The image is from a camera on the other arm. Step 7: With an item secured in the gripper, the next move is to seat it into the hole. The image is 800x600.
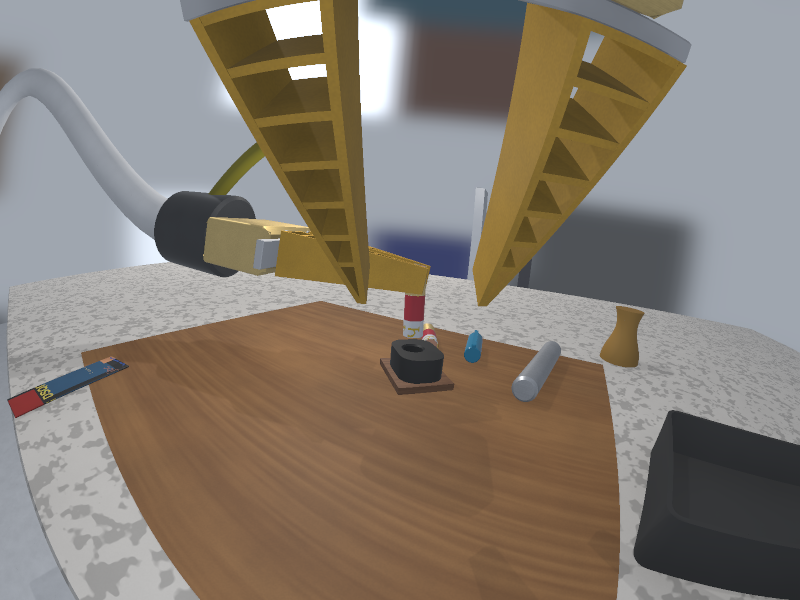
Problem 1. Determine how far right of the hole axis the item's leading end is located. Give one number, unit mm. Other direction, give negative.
-1.1
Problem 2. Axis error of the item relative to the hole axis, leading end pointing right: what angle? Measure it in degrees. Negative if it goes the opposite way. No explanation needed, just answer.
2
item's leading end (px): [412, 335]
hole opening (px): [413, 347]
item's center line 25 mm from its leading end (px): [414, 301]
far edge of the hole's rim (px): [413, 344]
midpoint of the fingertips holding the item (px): [426, 279]
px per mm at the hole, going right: 1.4
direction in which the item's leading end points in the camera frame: [-0.04, 0.98, 0.21]
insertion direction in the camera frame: [-0.08, 0.97, 0.22]
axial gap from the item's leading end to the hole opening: 9.4 mm
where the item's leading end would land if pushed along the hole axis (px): [411, 347]
